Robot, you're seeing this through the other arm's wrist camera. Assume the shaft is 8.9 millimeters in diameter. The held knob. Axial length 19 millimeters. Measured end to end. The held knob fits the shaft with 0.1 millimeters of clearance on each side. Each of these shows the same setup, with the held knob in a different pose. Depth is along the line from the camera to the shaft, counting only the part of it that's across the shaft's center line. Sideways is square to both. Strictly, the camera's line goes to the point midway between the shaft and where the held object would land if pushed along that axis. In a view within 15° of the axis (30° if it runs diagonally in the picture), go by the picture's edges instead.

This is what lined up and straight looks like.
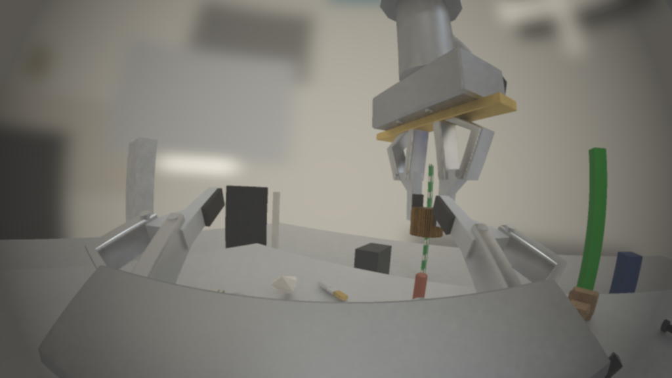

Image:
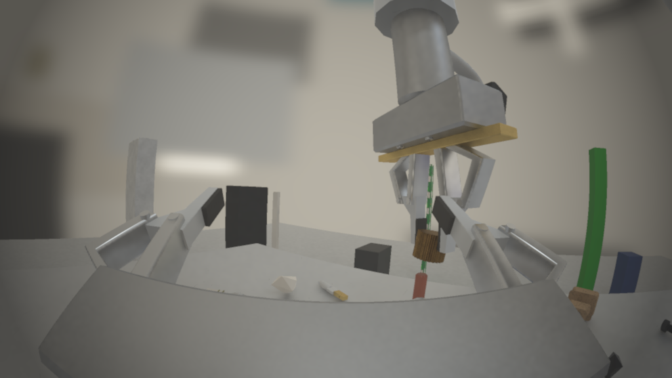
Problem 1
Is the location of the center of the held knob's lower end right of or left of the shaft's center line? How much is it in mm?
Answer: right, 3 mm

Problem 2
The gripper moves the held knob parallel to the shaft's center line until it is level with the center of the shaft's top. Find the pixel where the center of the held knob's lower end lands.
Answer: (426, 273)

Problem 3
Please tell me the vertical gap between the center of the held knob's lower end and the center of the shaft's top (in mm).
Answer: 11 mm

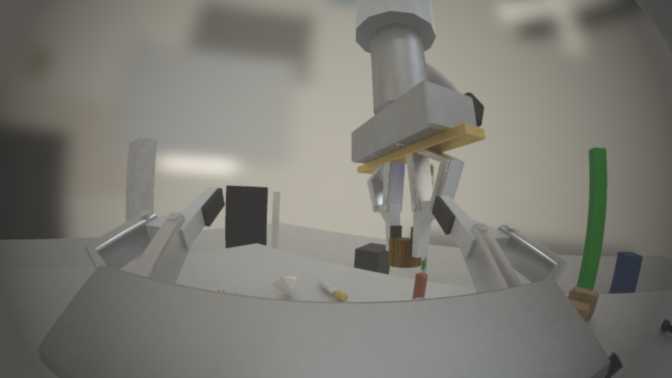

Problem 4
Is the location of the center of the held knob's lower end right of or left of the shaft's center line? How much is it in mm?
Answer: left, 13 mm

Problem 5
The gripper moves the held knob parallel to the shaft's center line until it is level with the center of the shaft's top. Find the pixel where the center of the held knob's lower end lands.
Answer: (403, 273)

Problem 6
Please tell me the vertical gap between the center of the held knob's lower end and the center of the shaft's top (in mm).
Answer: 6 mm

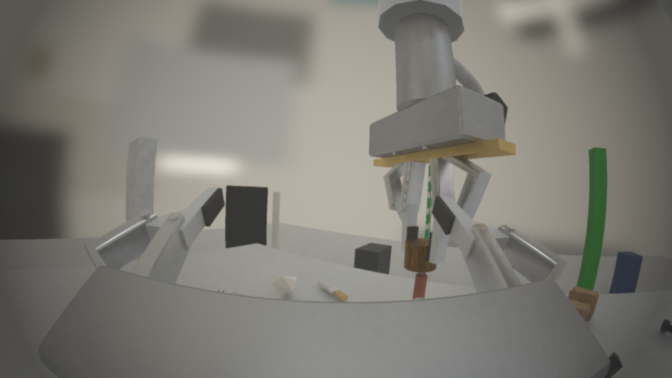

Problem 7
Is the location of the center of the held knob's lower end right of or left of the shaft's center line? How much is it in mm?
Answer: left, 2 mm

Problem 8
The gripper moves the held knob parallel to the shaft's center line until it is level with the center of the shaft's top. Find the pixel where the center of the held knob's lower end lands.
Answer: (419, 273)

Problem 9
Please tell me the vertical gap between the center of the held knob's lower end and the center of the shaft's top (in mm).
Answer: 5 mm

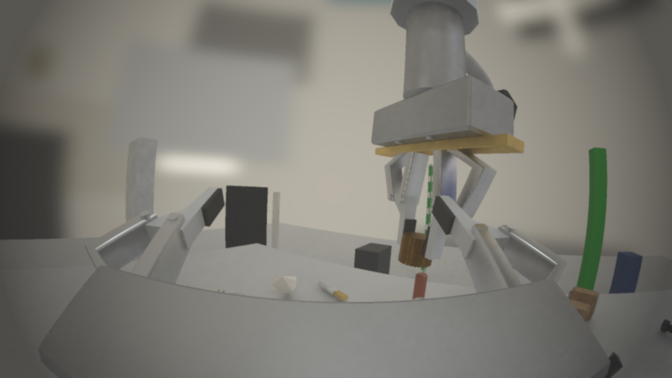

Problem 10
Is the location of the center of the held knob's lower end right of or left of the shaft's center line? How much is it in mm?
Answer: left, 6 mm

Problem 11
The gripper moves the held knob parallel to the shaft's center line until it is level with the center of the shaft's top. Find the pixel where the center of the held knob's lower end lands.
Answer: (412, 275)

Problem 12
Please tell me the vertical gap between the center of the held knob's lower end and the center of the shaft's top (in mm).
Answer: 10 mm

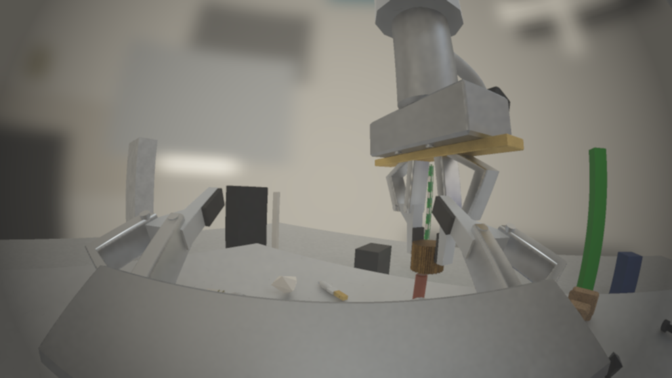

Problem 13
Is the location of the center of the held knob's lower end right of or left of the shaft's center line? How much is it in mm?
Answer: right, 3 mm

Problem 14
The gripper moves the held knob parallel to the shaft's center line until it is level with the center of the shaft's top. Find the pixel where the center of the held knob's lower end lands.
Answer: (425, 276)

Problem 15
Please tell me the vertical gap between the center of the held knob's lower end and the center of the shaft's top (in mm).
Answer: 5 mm

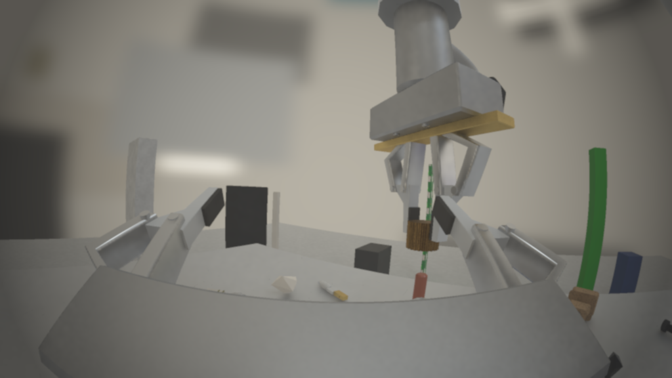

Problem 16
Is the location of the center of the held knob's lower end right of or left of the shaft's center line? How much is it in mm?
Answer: left, 2 mm

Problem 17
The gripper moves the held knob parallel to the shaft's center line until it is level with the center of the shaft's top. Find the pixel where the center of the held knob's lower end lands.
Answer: (419, 273)

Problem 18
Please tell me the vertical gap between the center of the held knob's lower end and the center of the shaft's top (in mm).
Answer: 19 mm

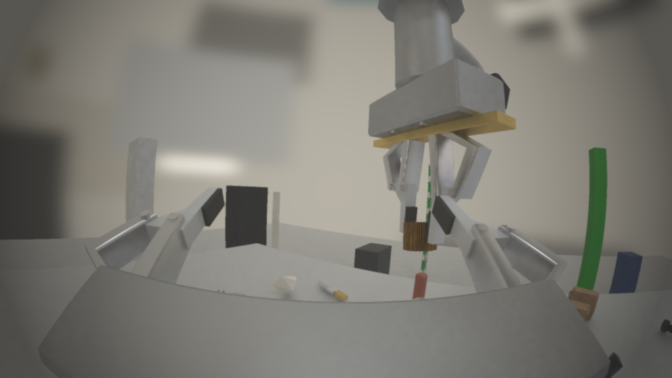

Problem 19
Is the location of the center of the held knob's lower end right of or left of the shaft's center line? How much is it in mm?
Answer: left, 3 mm

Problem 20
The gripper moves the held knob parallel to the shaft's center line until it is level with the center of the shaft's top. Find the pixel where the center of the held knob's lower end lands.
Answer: (416, 275)

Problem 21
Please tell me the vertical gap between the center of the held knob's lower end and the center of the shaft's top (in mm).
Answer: 19 mm
